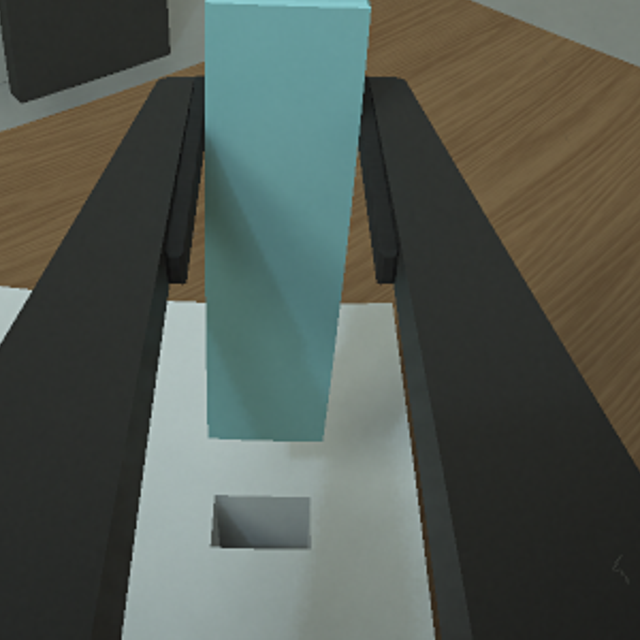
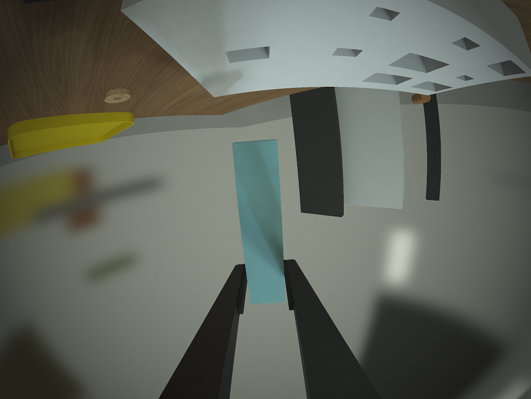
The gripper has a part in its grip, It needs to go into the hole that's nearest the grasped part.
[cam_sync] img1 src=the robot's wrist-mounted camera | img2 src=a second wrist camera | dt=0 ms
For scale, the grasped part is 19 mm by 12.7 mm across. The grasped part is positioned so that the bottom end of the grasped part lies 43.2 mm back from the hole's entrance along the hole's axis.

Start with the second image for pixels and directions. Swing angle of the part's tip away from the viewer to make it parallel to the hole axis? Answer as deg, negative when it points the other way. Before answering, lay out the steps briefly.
If it were straight, the part would be seen about 88° from end-on
It's seen about 88° from end-on
Its rear end leans 88 - 88 = 0°
=> 0

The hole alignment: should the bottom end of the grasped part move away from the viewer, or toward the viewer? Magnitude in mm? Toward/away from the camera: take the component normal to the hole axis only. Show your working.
The second image: tip at [255, 141], hole at [248, 54]
The first image: tip at [265, 414], hole at [261, 522]
Let g be the gap along the axis, d the offset away from the second image's camera, and s the offset to the right in the second image
s ≈ -1.4 mm
In the second image it looks 38.1 mm out along the axis: 0.9 g + 0.44 d = 38.1
In the first image it looks 19.9 mm out along the axis: 0.49 g + 0.87 d + 0.07 s = 19.9
Solving: g = 42.9 mm, d = -1.2 mm
=> away, 1.2 mm

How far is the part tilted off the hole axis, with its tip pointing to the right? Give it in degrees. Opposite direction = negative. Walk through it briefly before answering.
Tip at [255, 141]
50 mm back along its center line: [263, 244]
If it were straight, that would be at [267, 243]
The difference has a component of 4.1 px to the left
At about 2.0 px/mm, that's 4.1 / 2.0 = 2.0 mm
Its rear end leans asin(2.0 / 50) = 2° that way, so its tip points to the right
=> 2

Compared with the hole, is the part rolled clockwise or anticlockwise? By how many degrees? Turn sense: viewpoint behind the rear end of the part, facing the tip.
anticlockwise, 1°
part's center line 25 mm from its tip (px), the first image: [270, 321]
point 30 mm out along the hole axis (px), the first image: [259, 447]
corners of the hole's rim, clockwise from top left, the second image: [225, 51], [269, 46], [269, 58], [229, 63]
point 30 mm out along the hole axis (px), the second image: [255, 112]
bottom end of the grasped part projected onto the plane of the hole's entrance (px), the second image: [245, 53]
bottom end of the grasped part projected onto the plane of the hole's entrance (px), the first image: [268, 528]
